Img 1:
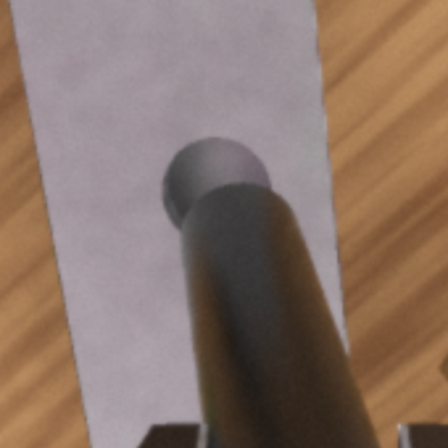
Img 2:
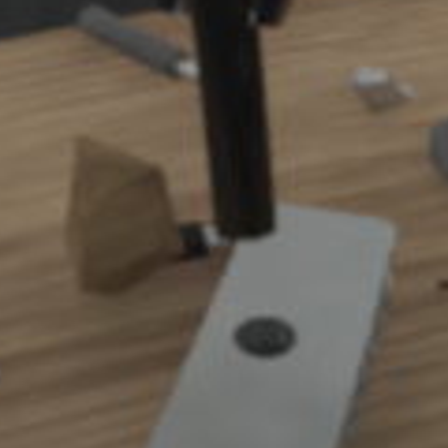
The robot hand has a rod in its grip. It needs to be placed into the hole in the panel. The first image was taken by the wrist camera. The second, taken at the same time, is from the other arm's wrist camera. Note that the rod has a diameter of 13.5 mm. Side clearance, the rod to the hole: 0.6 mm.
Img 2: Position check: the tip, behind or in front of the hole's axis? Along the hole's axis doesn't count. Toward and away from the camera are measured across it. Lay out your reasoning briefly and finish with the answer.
Tip at x=245, y=228, hole at x=265, y=336
Gap along the axis ≈ 29.1 mm
Pushed straight in, it lands at x=246, y=332
Its miss has a component of 4.8 px away from the viewer
Scale that way ≈ 2.83 px/mm
Offset = 4.8 / 2.83 = 1.7 mm
Answer: Behind

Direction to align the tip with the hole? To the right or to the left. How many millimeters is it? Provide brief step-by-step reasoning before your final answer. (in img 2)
Tip at x=245, y=228, hole at x=265, y=336
Gap along the axis ≈ 29.1 mm
Pushed straight in, it lands at x=246, y=332
Its miss has a component of 18.4 px to the left
Scale that way ≈ 4.36 px/mm
Offset = 18.4 / 4.36 = 4.2 mm
Answer: Right, 4.2 mm

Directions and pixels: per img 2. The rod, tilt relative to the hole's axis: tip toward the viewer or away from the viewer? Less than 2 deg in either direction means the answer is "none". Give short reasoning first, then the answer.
If it were straight, the rod would be seen about 55° from end-on
It's seen about 66° from end-on
Its rear end leans 66 - 55 = 11° away from the viewer, so its tip points toward the viewer
Answer: Toward

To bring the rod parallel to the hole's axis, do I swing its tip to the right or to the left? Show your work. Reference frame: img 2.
Tip at x=245, y=228
30 mm back along its center line: x=233, y=94
If it were straight, that would be at x=243, y=105
The difference has a component of 10.6 px to the left
At about 5.01 px/mm, that's 10.6 / 5.01 = 2.1 mm
Its rear end leans asin(2.1 / 30) = 4° that way, so its tip points to the right
Answer: Left
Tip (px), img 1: x=240, y=241
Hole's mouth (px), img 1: x=216, y=193
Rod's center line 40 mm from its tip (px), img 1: x=283, y=415
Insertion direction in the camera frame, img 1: [0.00, -0.36, 0.93]
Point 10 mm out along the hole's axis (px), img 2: x=265, y=302
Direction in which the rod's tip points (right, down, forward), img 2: [0.14, 0.80, 0.58]
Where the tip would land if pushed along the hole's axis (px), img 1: x=251, y=194

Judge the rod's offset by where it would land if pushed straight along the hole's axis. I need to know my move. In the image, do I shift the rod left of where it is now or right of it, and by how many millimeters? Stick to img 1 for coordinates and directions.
Left of it, 4.6 mm

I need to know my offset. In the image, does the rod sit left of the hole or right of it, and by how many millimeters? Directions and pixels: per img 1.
Right of it, 4.6 mm
